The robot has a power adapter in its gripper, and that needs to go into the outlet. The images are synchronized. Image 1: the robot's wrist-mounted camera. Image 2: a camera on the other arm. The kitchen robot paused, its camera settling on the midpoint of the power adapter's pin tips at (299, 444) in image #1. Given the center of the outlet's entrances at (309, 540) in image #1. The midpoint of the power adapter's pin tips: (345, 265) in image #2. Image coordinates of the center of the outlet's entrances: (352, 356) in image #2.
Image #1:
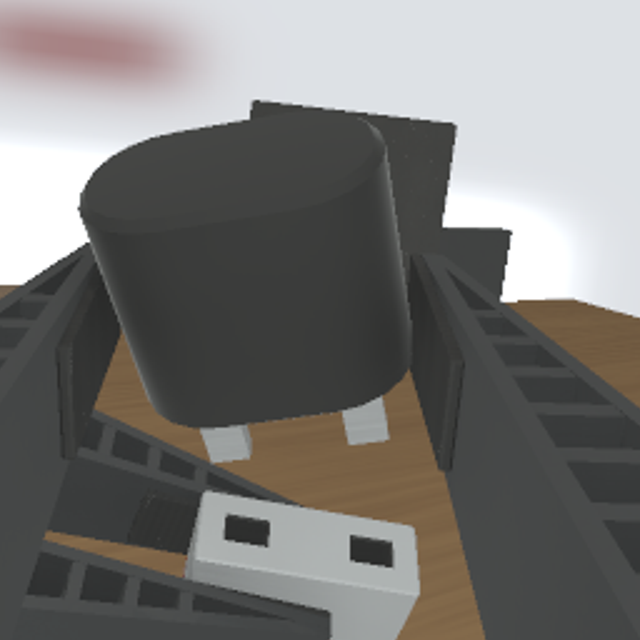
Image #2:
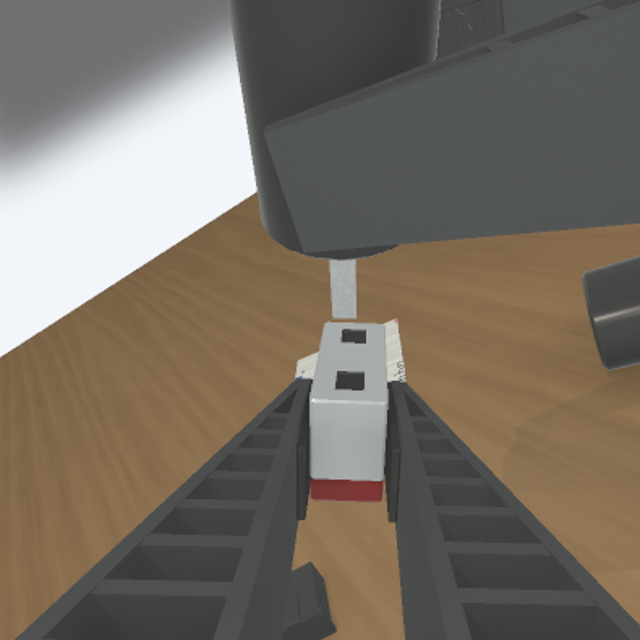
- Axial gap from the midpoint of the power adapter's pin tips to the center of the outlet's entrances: 21 mm
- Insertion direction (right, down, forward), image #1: [-0.21, 0.77, 0.60]
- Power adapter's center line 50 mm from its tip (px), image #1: (230, 173)

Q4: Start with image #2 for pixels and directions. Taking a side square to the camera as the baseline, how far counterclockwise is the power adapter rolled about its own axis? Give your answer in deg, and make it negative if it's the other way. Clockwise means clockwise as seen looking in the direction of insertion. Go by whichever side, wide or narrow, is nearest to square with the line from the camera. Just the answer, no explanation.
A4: -2

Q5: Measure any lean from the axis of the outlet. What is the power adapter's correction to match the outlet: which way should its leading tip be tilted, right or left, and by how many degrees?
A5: Left, 2 degrees
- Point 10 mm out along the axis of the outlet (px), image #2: (353, 311)

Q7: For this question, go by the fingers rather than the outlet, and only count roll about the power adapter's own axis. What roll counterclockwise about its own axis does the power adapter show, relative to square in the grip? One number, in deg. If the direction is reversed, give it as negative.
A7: 0
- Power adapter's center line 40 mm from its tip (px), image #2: (337, 29)

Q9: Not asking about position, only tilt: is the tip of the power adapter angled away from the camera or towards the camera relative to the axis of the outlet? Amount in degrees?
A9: Away, 23°

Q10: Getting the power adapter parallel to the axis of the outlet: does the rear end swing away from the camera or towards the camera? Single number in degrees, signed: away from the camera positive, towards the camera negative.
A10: 23

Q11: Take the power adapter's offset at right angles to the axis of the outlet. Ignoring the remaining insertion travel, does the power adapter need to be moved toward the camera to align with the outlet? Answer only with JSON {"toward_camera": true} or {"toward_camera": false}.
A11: {"toward_camera": false}

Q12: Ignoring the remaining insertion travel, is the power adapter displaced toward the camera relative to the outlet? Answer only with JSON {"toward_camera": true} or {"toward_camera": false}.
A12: {"toward_camera": true}
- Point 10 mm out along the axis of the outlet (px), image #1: (323, 504)
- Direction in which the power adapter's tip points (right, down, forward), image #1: [0.19, 0.80, 0.57]

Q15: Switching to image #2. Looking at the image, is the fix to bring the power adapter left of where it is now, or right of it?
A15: The fix is to bring it right.

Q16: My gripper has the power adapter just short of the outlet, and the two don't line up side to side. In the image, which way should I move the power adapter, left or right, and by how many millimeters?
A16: Right, 2 mm
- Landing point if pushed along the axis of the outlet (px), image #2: (343, 370)
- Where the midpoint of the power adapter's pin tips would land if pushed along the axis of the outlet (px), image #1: (272, 527)
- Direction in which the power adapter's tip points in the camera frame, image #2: [0.01, 0.63, 0.78]
